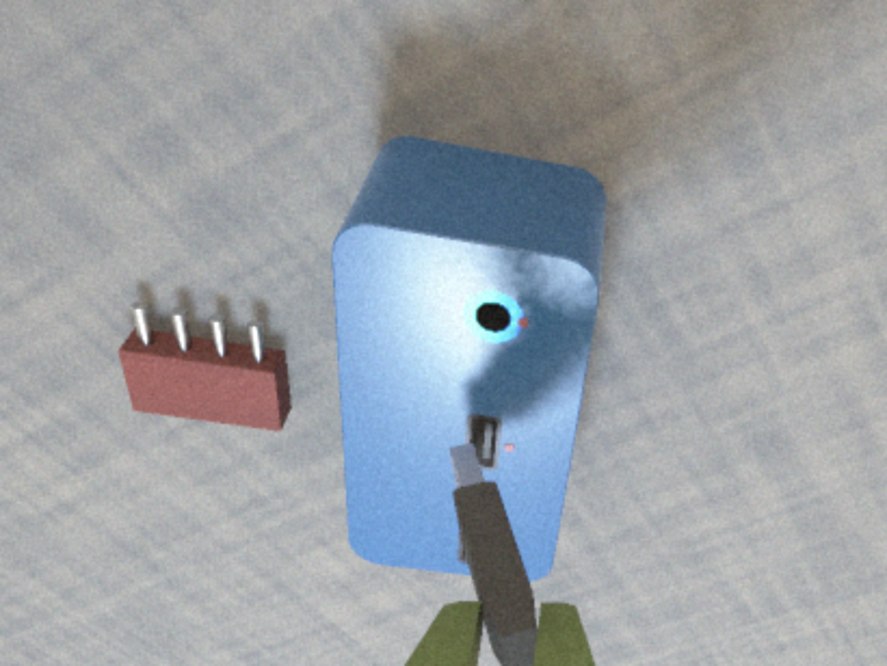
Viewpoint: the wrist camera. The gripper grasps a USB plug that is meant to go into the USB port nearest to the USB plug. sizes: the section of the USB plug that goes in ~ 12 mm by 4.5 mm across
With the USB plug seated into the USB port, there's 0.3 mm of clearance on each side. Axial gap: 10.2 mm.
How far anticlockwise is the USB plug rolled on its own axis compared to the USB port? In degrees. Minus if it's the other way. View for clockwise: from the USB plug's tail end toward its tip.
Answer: 9
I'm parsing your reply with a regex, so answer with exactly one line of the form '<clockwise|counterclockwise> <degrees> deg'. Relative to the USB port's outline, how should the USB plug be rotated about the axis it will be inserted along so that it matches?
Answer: clockwise 9 deg
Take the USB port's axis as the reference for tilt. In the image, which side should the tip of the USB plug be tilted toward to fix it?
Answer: Right
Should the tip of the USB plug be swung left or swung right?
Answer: It should be swung right.
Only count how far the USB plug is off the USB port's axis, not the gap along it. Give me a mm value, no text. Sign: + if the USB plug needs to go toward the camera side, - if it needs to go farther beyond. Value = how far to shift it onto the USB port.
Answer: -2.2
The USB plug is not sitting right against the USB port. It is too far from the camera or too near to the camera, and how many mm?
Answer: Too near to the camera, by 2.2 mm.
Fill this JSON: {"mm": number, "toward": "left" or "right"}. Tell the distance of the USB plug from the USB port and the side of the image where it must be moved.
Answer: {"mm": 2.6, "toward": "right"}
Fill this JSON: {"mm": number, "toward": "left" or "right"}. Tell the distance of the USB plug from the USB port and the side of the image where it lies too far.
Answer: {"mm": 2.6, "toward": "left"}
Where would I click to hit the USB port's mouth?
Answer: x=482, y=443
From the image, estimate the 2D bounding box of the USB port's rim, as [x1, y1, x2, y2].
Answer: [468, 417, 497, 467]
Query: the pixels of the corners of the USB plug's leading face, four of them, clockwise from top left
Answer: x=448, y=446, x=472, y=441, x=479, y=485, x=456, y=490
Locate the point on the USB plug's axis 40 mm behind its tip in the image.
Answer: x=515, y=631
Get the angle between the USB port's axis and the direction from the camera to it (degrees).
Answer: 42 degrees
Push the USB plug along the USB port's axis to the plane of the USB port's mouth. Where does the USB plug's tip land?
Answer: x=471, y=432
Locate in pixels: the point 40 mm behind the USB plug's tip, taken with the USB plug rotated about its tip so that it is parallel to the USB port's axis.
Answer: x=427, y=633
